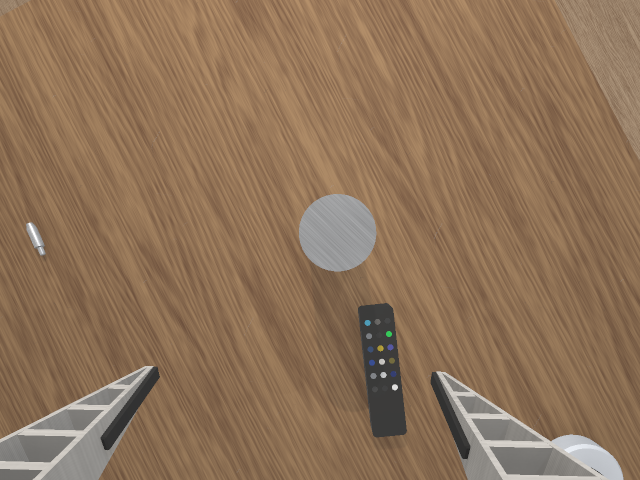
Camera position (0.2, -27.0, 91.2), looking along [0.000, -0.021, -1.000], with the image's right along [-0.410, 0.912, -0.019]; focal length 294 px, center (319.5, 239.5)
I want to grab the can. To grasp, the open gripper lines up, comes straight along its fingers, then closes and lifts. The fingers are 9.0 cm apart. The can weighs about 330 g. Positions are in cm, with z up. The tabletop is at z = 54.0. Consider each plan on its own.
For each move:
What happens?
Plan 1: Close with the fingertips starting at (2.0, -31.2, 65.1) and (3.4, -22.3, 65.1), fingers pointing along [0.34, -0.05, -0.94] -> It slips out as the fingers close.
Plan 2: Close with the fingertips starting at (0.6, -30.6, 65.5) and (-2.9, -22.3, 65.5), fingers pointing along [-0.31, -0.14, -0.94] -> It's held firmly, and lifts cleanly.
